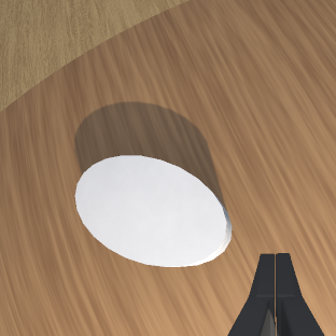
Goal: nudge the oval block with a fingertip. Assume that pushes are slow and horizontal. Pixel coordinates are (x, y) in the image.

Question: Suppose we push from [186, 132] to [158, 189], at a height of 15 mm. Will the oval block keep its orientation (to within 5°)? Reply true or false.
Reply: true
